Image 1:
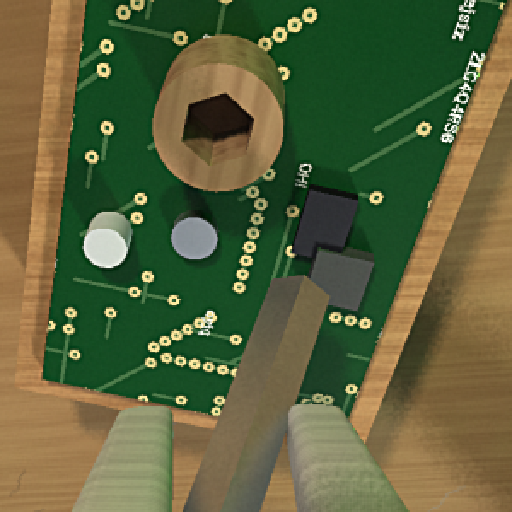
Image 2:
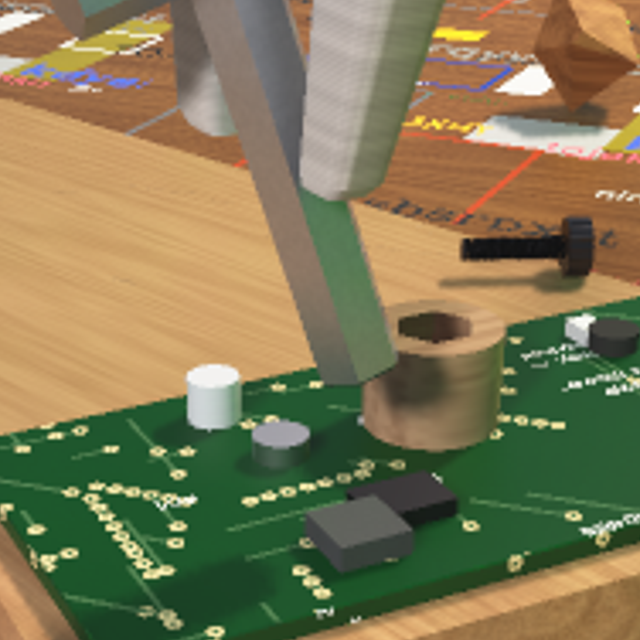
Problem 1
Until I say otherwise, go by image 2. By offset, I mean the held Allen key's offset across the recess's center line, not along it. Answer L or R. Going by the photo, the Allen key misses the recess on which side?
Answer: L
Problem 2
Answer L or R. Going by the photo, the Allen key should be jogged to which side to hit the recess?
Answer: R
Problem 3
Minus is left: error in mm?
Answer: -8.2 mm
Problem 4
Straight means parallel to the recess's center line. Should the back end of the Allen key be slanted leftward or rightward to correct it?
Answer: It should be slanted rightward.
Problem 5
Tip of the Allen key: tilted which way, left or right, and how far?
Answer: 18.2° to the right
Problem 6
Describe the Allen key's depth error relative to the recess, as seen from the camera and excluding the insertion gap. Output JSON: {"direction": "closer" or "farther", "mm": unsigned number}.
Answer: {"direction": "closer", "mm": 23.3}
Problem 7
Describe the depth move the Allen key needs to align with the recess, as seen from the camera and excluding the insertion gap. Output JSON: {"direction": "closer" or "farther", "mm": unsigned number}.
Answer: {"direction": "farther", "mm": 23.3}
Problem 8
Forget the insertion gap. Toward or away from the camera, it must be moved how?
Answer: Away from the camera
